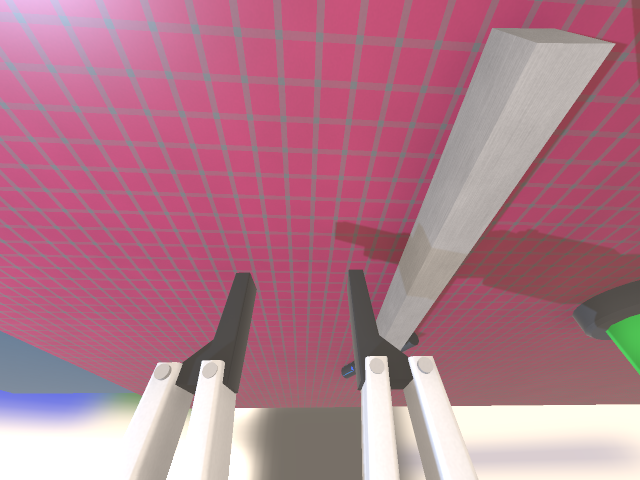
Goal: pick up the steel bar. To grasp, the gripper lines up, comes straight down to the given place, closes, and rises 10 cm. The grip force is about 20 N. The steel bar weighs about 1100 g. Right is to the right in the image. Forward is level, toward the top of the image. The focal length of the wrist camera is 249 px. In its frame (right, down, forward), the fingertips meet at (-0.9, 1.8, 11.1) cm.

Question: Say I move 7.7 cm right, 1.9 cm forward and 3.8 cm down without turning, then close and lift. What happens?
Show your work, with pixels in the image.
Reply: Open fingertips: (414, 193) and (499, 190)
Their height above the table: 0.9 cm
Way in: clear.
The fingers overlap it by 1.6 cm from their tips.
Width at the pads: 2.1 cm
Once gripped, the pads press on it head-on.
Weight: about 1100 g
Center of mass: (421, 271), 6.3 cm horizontally from the middle of where it's gripped
That's more twist than the pads can resist.
Answer: It swings in the fingers, since they grip too far from its center of mass.

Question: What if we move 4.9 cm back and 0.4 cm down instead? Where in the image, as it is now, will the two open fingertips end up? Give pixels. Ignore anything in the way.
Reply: (270, 320) and (340, 319)
